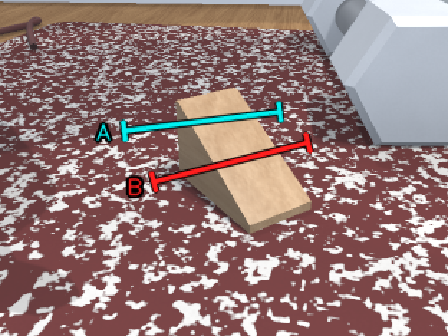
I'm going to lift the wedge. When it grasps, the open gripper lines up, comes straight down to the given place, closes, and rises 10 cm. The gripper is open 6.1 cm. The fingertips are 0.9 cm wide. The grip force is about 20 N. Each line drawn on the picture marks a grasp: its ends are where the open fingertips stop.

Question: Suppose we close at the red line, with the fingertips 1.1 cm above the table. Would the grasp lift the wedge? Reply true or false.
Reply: true
